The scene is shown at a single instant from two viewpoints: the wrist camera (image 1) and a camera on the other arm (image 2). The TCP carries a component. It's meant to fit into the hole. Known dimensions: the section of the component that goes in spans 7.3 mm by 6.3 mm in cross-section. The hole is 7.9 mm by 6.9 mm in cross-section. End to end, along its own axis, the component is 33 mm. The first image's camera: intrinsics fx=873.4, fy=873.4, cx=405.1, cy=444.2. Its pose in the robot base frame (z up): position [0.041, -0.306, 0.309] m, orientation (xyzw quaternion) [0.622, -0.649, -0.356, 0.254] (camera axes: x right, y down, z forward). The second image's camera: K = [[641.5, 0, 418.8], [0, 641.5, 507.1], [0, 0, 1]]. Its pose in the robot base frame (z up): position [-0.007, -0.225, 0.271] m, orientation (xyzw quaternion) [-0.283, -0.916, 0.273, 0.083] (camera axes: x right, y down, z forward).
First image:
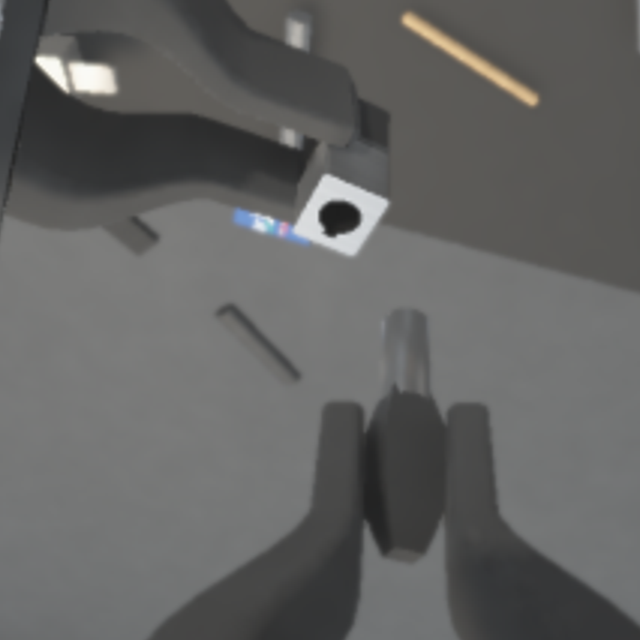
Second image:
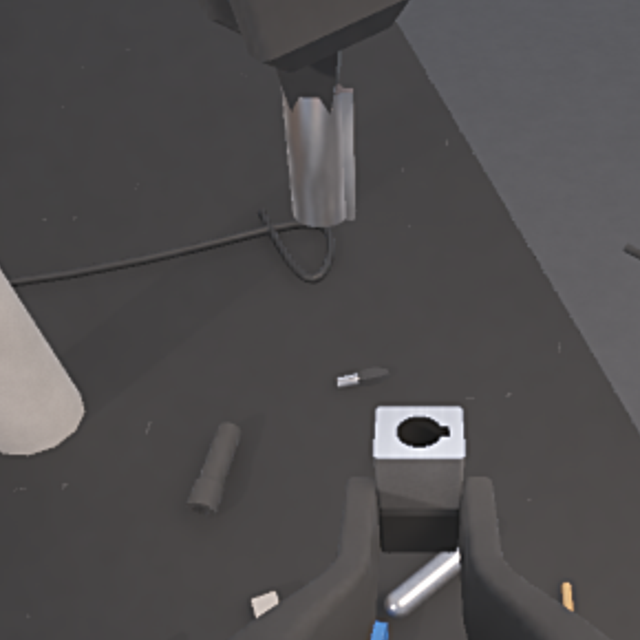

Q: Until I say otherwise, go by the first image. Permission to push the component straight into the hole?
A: No. Tilt the component's tail end 3° closer to the camera, pivoting on its tip. Shift the component 10 mm left and 8 mm farther from the camera. Then guide it straight in.
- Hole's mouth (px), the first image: [339, 217]
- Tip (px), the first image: [405, 322]
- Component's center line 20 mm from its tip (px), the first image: [404, 455]
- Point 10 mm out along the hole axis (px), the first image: [337, 262]
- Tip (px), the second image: [320, 216]
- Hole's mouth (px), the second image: [419, 431]
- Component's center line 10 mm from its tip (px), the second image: [314, 121]
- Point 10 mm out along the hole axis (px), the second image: [419, 376]
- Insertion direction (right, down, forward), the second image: [0.00, 0.65, 0.76]
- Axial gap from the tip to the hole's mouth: 29 mm
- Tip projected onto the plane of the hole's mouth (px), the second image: [342, 407]
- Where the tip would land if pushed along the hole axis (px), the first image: [405, 177]
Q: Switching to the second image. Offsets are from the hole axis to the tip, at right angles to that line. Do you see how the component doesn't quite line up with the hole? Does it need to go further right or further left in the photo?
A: It needs to go further right.
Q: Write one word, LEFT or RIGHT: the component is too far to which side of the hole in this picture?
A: LEFT
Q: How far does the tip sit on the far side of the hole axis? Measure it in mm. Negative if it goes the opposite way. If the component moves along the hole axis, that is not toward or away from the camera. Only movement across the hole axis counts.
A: 6
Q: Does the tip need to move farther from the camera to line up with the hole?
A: No
